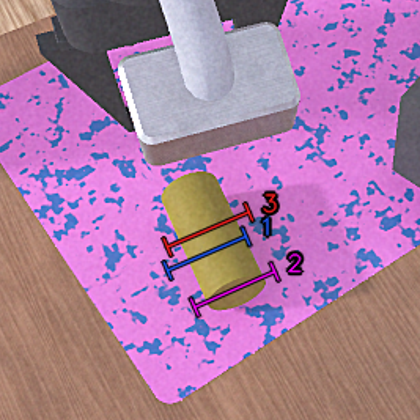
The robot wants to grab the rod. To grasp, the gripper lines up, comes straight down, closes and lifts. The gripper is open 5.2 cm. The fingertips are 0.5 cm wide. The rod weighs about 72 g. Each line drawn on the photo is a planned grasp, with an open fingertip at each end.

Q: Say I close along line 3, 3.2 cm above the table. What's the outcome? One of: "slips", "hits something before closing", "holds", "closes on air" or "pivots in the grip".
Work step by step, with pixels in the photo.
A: Open fingertips: (167, 246) and (248, 212)
Way in: clear.
The fingers overlap it by 0.4 cm from their tips.
They meet a corner or a slope.
That's too steep for friction to hold.
Answer: slips
